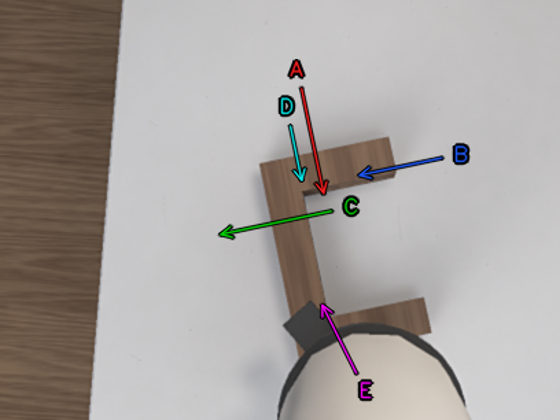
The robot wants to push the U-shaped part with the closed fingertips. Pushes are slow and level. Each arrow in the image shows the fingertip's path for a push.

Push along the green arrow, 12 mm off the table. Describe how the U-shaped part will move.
It slides, and turns counterclockwise by about 40° (seen from above).
